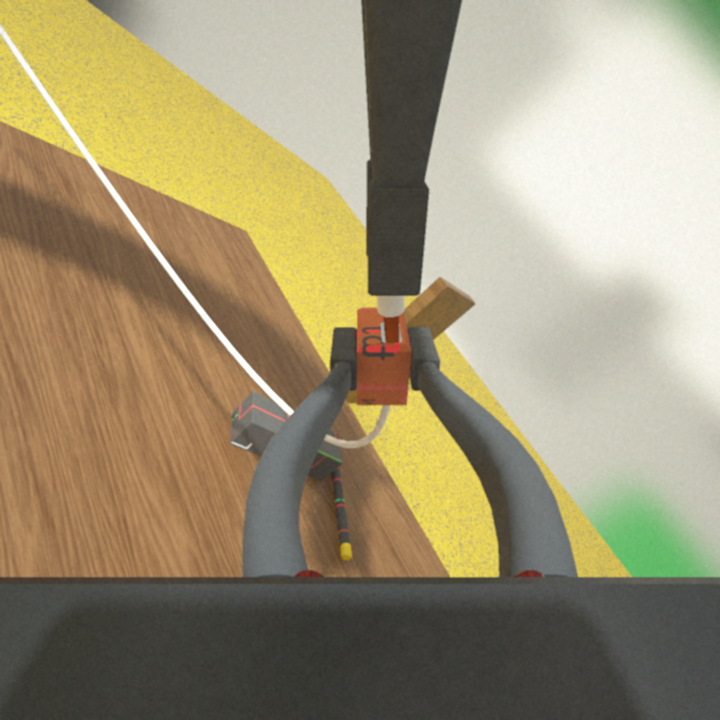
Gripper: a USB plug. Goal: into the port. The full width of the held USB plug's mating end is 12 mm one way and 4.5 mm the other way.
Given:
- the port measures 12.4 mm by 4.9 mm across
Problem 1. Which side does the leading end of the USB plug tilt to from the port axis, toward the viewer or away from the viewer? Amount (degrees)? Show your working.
Leading end at (391, 331)
10 mm back along its center line: (390, 307)
If it were straight, that would be at (392, 304)
The difference has a component of 2.7 px toward the viewer
At about 1.49 px/mm, that's 2.7 / 1.49 = 1.8 mm
Its back end leans asin(1.8 / 10) = 10° that way, so its leading end points away from the viewer
So: Away, 10°
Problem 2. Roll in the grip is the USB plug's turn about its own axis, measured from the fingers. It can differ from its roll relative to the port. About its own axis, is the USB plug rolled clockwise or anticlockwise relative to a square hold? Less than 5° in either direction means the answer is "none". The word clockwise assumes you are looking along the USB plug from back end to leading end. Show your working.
Across its leading end, its midline runs from (384, 331) to (398, 330)
Square in the fingers, that would run from (384, 331) to (398, 330)
So it's rolled about 0°
So: none
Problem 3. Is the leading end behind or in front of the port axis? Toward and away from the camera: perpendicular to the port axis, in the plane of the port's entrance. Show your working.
Leading end at (391, 331), port at (390, 332)
Gap along the axis ≈ 11.6 mm
Pushed straight in, it lands at (389, 360)
Its miss has a component of 27.8 px toward the viewer
Scale that way ≈ 1.51 px/mm
Offset = 27.8 / 1.51 = 18.4 mm
So: In front
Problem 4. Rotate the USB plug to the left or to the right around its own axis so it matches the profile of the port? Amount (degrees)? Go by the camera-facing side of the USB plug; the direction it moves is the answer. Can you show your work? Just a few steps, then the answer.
Across its leading end, its midline runs from (384, 331) to (398, 330)
Matched to the port, that would run from (384, 331) to (398, 330)
So it's rolled about 0°
So: 0°
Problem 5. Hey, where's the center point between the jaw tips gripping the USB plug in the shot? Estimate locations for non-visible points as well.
(390, 269)
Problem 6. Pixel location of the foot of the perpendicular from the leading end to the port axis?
(392, 305)
